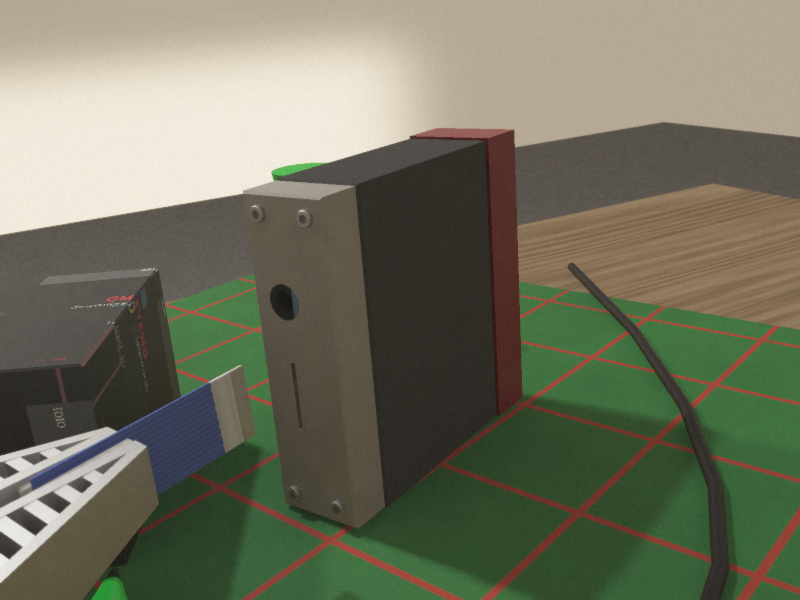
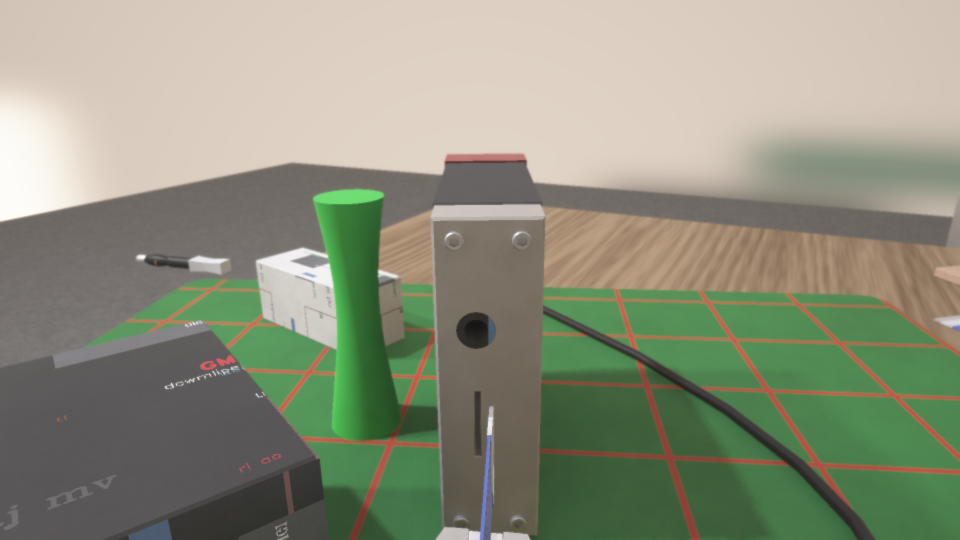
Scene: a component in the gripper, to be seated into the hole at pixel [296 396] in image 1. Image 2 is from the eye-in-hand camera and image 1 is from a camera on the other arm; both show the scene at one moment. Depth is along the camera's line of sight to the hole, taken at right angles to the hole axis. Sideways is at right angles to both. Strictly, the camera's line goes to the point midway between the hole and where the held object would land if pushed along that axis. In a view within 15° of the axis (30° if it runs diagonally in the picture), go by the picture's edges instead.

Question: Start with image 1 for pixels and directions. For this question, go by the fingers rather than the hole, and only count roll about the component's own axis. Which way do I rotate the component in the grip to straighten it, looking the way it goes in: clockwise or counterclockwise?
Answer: clockwise
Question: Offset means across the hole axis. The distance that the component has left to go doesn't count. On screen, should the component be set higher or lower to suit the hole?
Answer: lower
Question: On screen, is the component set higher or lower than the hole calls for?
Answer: higher
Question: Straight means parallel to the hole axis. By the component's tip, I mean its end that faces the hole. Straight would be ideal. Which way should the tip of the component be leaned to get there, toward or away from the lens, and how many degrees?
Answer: Away from the lens, 5°
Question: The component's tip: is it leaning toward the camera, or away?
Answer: toward
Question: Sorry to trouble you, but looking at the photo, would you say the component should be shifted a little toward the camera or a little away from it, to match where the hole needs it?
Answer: away
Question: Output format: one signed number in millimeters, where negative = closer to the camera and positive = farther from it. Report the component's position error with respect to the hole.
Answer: -8
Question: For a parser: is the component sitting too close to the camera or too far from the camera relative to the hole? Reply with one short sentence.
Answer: It is too close to the camera.
